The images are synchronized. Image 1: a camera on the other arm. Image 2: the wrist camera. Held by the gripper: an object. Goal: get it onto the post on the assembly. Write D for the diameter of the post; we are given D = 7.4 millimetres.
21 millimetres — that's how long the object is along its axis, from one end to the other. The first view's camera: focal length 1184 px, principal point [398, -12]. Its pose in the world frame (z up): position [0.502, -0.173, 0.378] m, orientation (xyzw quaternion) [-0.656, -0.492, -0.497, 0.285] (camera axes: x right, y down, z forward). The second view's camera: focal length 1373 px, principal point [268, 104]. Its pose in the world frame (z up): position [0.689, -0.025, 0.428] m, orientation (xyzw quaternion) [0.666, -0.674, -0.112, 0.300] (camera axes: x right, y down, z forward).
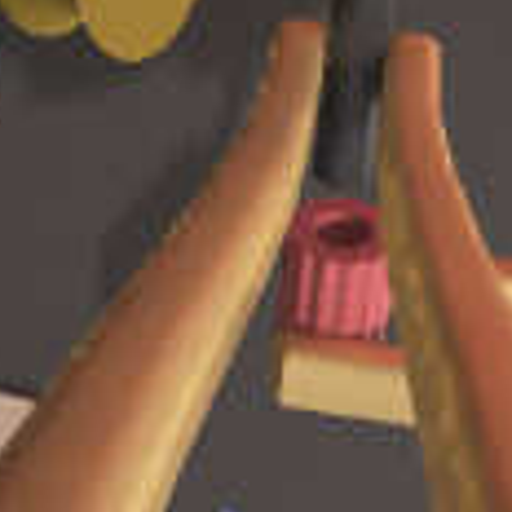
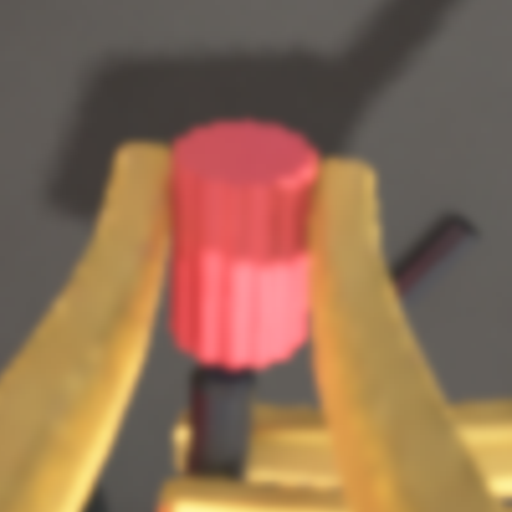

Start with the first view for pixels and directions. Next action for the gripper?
Tilt the object's rear end 2 degrees towards the camera, pivoting on its leading end. Shift the object 1.1 mm left and 1.1 mm away from the camera. Then guide it straight on.
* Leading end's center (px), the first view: [342, 229]
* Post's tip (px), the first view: [340, 179]
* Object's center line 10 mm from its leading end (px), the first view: [335, 292]
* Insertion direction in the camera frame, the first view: [0.12, -0.92, -0.37]
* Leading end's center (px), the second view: [237, 326]
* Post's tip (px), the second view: [224, 369]
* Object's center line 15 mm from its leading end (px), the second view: [242, 205]
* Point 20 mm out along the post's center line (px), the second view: [237, 213]
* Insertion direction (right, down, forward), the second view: [-0.08, 0.90, 0.43]
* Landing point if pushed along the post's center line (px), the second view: [233, 376]
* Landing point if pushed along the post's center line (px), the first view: [348, 184]
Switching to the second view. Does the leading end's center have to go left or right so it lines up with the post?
Left
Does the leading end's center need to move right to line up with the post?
No
